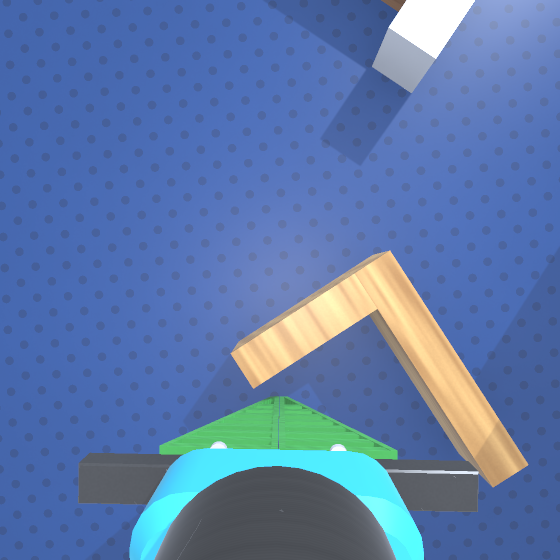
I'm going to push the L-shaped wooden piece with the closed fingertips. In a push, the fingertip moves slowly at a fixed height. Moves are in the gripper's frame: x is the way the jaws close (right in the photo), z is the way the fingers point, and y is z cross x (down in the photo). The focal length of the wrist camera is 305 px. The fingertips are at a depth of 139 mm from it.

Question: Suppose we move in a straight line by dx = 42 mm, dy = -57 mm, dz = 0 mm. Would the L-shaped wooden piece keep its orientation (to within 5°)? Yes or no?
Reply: No

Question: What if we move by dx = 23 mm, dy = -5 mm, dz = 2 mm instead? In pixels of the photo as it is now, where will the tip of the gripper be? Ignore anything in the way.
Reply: [329, 396]
